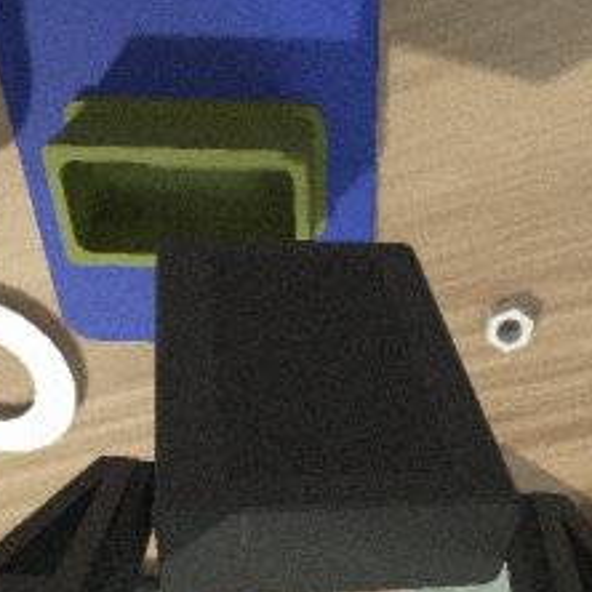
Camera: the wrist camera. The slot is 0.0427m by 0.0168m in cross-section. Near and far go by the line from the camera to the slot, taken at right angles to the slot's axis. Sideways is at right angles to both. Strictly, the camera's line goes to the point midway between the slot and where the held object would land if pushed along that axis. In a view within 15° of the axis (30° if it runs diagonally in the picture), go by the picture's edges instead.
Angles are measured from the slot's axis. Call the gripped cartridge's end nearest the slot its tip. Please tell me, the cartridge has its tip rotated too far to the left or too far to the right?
Too far to the left.
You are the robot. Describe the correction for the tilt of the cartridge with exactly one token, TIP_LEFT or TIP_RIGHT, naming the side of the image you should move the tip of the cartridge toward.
TIP_RIGHT
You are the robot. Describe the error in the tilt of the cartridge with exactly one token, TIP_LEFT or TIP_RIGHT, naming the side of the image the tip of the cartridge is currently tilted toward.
TIP_LEFT
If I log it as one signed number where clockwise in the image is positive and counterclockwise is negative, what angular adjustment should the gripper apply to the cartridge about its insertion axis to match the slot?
-5°
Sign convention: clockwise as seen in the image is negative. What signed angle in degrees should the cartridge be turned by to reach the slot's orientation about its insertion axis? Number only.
5
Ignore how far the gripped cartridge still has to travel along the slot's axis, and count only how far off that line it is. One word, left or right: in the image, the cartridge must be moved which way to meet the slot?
left
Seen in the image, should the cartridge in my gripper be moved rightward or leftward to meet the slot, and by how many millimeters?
Leftward, 20.8 mm
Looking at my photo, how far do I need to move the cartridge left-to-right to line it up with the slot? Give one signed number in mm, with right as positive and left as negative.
-20.8 mm
